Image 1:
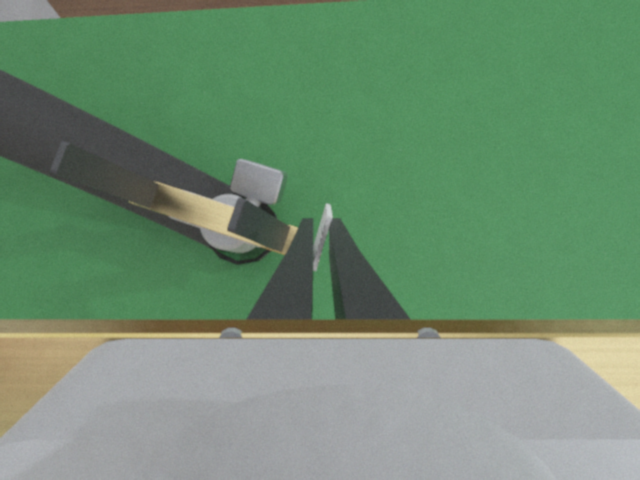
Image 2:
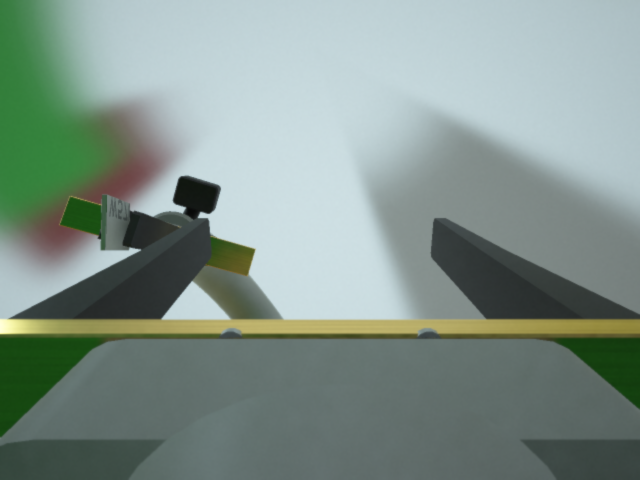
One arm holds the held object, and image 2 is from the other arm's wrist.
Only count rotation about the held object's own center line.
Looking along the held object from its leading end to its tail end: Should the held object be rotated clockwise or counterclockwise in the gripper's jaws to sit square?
Clockwise
